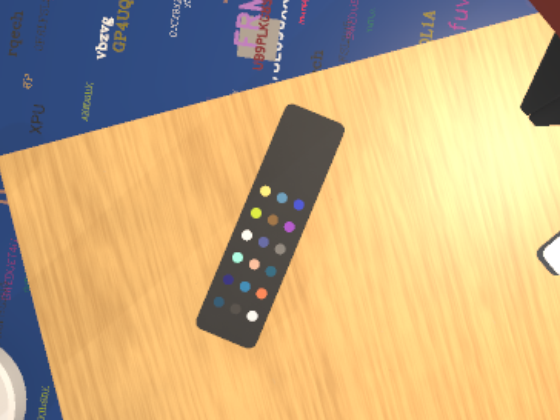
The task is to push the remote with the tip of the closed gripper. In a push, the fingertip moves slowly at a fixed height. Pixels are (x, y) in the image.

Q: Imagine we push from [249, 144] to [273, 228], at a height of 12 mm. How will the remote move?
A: It slides, and turns clockwise by about 15° (seen from above).
